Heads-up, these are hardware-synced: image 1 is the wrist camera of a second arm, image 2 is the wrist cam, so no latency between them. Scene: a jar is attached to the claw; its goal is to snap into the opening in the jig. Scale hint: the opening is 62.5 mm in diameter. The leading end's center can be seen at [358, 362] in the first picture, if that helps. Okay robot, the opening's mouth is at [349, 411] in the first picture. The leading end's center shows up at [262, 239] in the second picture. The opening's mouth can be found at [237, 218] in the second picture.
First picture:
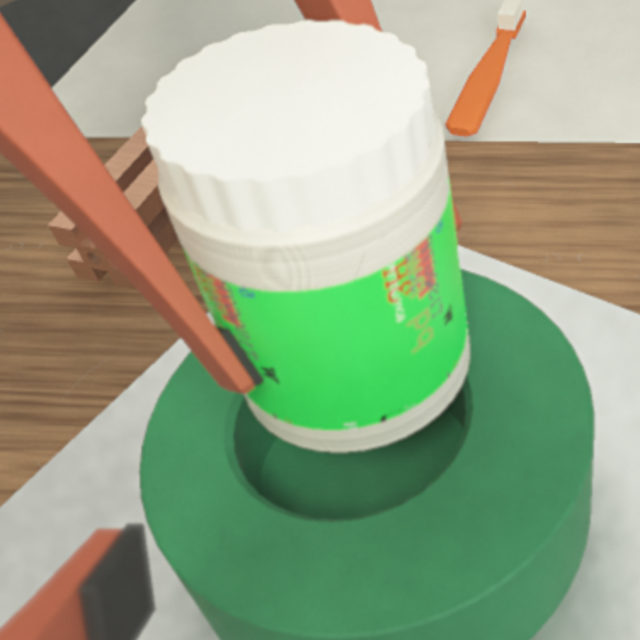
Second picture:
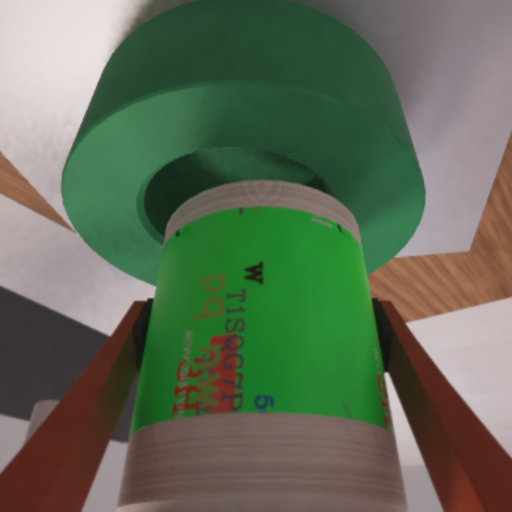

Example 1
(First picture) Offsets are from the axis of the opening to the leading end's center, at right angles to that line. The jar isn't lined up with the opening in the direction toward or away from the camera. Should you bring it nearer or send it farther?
Nearer

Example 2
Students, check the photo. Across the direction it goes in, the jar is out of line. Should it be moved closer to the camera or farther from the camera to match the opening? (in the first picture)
Closer

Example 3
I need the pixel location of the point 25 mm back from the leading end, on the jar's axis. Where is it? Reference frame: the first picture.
[341, 297]

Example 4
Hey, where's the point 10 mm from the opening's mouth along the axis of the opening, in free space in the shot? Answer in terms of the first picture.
[342, 388]

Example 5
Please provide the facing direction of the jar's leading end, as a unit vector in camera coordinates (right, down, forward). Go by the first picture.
[0.05, 0.69, 0.72]

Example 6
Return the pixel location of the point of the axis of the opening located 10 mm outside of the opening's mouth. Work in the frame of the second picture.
[236, 243]

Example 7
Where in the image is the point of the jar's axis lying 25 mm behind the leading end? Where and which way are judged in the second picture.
[262, 313]

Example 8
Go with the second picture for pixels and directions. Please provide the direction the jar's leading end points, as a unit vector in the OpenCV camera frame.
[0.00, -0.77, 0.64]

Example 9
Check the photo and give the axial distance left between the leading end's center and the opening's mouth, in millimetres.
10.2

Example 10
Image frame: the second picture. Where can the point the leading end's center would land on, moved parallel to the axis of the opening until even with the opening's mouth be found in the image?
[262, 213]

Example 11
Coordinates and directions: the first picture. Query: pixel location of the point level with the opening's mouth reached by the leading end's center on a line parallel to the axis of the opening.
[364, 386]
